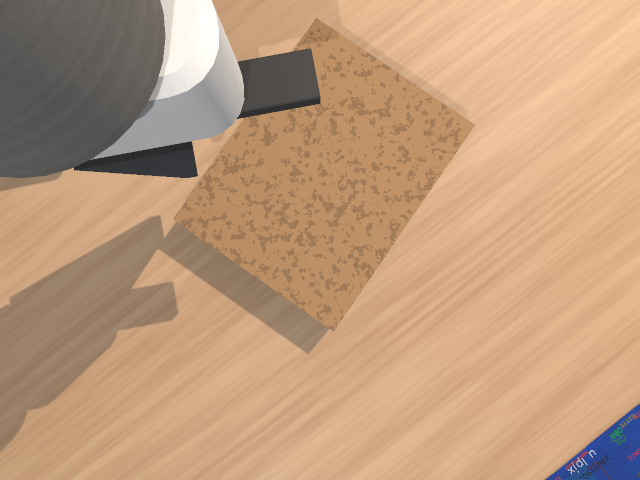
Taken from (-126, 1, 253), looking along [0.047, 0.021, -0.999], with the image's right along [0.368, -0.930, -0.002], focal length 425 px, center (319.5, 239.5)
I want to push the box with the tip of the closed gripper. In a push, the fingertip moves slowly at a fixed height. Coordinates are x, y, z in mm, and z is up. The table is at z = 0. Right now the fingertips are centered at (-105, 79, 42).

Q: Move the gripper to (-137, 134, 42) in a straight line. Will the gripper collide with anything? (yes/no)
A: no
